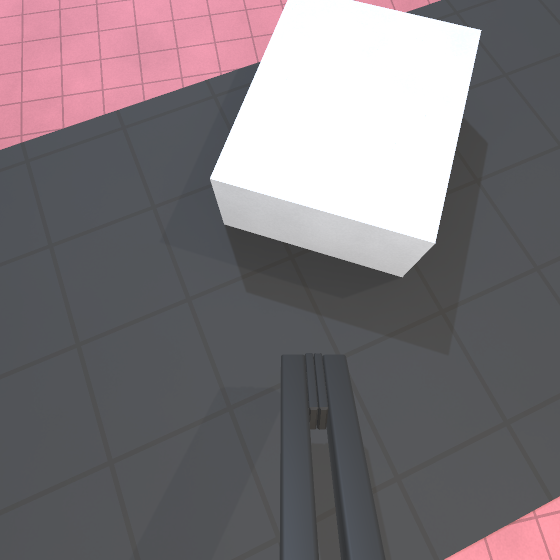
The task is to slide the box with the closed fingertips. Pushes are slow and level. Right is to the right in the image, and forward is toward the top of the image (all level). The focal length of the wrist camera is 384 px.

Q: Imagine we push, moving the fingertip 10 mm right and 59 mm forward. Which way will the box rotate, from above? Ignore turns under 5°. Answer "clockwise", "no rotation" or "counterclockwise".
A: no rotation
